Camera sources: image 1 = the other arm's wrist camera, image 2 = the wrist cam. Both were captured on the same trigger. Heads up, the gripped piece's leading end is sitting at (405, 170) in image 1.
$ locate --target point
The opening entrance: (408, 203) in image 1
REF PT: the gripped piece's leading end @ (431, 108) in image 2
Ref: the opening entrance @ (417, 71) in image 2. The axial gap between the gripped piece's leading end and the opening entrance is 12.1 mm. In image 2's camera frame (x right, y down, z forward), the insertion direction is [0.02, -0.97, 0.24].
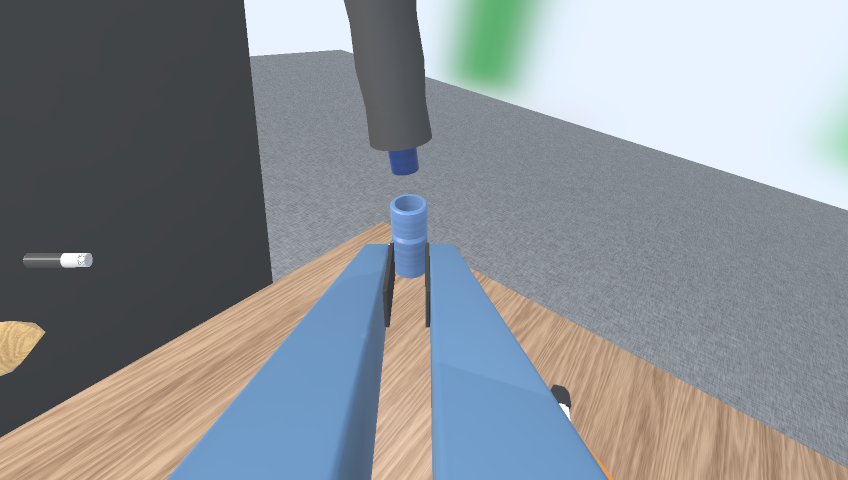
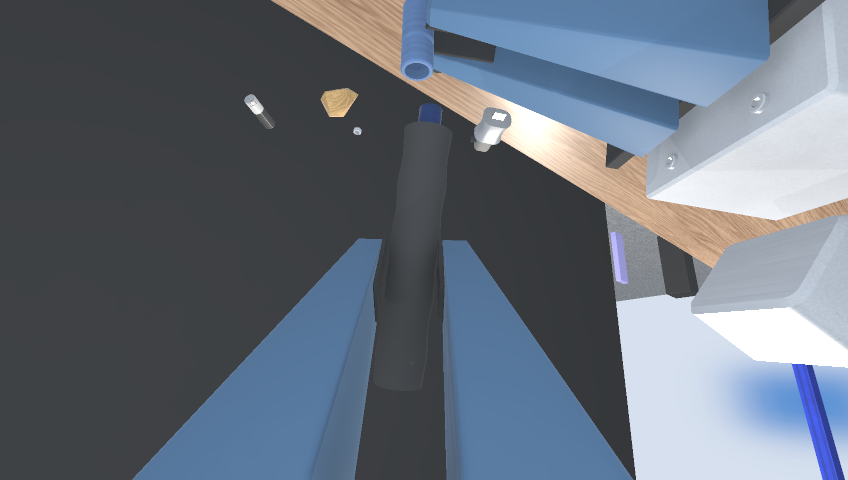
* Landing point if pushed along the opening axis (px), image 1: (406, 212)

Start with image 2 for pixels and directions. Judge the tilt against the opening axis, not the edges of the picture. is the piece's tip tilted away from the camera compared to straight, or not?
no
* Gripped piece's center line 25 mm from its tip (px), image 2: (421, 191)

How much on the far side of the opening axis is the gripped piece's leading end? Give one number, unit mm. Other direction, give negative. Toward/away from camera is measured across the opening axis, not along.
+0.4

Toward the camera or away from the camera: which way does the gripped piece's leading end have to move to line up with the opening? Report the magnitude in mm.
0.4 mm toward
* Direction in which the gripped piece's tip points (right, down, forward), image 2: [0.12, -0.98, 0.13]
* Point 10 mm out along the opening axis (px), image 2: (416, 101)
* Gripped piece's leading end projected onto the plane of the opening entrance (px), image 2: (431, 72)
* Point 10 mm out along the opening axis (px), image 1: (407, 168)
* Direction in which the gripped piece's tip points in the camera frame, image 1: [0.11, 0.84, 0.54]
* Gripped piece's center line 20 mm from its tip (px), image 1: (392, 79)

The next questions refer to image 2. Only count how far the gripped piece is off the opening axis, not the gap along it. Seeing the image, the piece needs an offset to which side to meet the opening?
The left

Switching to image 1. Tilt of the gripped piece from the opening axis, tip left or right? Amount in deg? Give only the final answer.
6° right

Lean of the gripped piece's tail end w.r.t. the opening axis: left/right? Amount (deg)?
6° left
